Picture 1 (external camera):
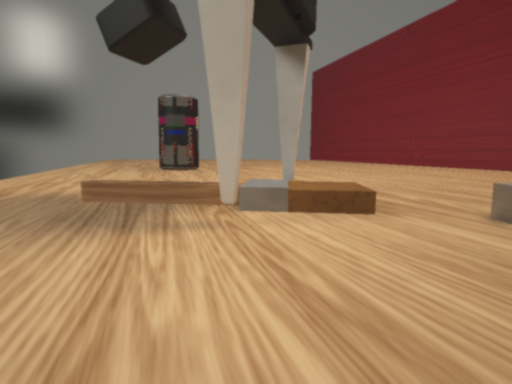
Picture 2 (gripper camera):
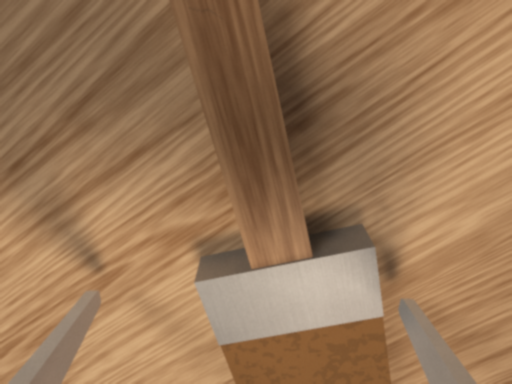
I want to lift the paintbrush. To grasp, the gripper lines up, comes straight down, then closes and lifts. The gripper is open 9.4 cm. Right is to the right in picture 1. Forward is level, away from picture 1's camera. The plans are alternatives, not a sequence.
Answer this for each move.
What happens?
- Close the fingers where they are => It's held firmly, and lifts cleanly.
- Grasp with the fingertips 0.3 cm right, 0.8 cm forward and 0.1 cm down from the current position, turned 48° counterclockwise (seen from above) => It's held firmly, and lifts cleanly.
